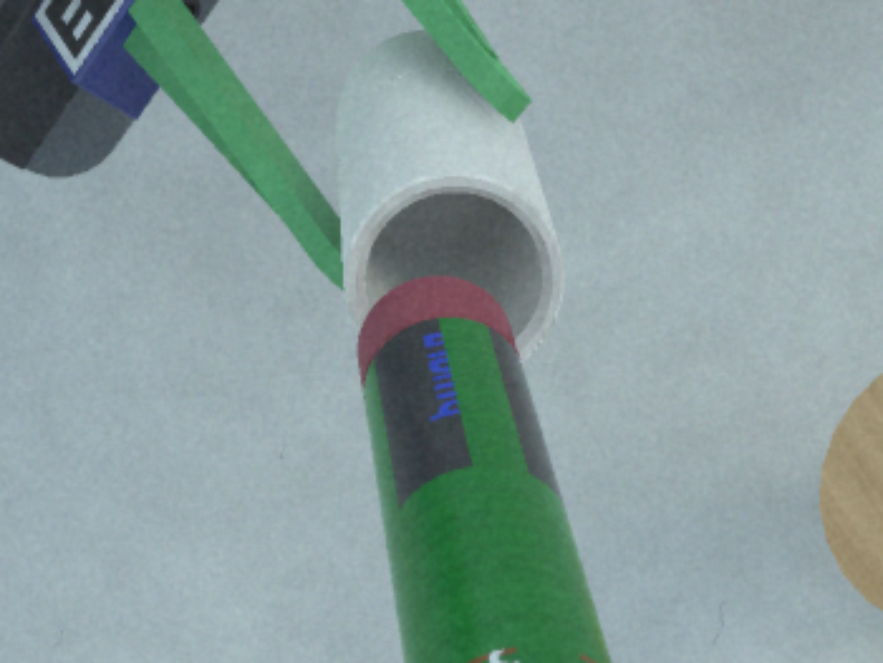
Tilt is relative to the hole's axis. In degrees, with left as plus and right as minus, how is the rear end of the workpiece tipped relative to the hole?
-2°
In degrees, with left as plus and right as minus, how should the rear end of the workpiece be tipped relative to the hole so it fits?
+2°
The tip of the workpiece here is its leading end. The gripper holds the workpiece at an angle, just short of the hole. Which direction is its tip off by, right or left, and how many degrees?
Left, 2 degrees
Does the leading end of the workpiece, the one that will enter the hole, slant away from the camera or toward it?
toward
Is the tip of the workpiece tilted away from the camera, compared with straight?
No
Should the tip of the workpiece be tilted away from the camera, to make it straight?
Yes
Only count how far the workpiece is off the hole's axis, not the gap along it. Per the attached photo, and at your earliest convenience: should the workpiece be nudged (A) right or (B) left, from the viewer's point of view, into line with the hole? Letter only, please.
A
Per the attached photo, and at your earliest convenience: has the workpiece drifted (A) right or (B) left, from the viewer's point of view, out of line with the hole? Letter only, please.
B
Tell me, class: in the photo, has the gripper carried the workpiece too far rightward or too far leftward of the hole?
It has carried it too far leftward.
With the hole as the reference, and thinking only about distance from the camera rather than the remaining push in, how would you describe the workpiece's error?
Further from the camera than the target
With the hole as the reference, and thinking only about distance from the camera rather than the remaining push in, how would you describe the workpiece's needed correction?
Closer to the camera
